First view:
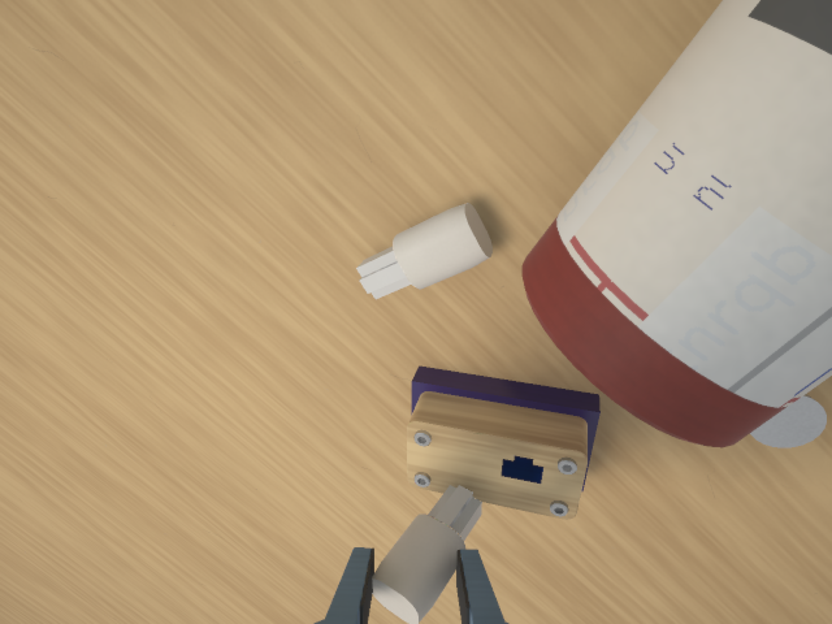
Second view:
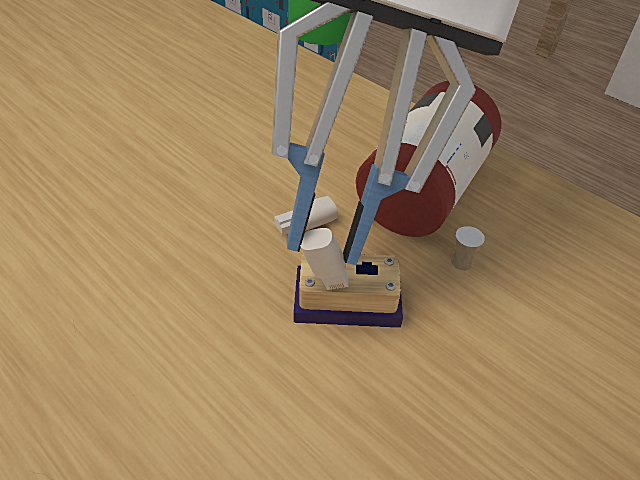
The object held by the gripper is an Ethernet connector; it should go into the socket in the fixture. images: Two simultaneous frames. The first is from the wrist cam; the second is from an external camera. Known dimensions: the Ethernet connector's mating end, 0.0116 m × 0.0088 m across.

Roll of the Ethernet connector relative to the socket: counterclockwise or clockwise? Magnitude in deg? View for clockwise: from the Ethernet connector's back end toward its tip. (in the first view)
0°

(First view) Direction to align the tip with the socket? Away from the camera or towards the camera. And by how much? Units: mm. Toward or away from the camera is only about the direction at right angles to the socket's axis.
Towards, 14.4 mm

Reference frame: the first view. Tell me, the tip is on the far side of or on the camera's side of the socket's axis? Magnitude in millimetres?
Far side, 14.4 mm

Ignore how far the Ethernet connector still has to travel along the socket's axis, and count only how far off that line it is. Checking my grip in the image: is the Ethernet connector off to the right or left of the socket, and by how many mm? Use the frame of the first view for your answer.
Left, 15.2 mm

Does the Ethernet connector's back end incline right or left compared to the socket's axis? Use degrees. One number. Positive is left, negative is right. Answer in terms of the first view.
19

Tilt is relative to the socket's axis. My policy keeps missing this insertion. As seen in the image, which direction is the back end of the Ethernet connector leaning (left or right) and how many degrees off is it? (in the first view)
Left, 19 degrees

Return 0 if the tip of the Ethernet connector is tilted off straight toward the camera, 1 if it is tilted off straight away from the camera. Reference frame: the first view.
0
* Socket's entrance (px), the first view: [521, 471]
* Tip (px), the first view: [465, 499]
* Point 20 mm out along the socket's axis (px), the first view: [514, 524]
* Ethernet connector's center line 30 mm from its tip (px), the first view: [412, 575]
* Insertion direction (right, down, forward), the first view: [0.27, -0.46, 0.84]
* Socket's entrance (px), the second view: [366, 269]
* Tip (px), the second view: [337, 283]
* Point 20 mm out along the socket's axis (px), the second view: [370, 245]
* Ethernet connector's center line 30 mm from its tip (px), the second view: [321, 249]
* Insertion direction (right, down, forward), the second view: [-0.03, 0.69, 0.73]
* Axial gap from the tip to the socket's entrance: 3.2 mm
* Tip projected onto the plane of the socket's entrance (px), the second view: [337, 287]
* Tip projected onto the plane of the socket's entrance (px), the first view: [467, 491]

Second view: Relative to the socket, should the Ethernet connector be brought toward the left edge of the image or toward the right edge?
It should be brought toward the right edge.

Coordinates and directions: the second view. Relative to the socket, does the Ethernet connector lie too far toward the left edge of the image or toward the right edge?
It lies too far toward the left edge.
